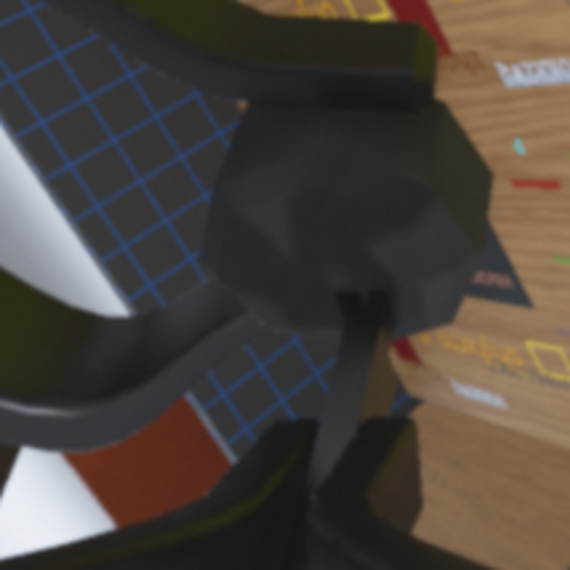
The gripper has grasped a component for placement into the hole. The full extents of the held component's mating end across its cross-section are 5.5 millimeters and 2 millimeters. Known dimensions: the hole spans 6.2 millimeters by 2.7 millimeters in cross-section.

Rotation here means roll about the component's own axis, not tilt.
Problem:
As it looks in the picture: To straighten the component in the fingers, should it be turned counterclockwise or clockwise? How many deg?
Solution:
0 deg
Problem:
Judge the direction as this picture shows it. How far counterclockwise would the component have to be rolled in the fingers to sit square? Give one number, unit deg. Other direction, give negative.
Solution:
0
